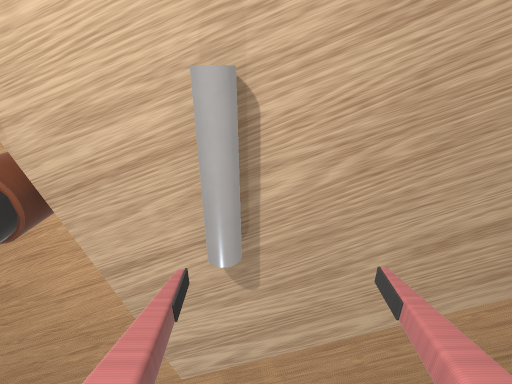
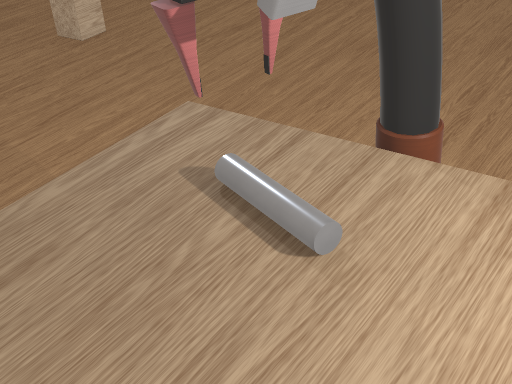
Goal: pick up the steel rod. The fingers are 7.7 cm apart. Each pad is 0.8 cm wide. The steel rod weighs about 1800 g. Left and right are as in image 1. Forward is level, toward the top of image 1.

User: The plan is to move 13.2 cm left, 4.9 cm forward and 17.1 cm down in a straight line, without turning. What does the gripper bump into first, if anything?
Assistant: Nothing
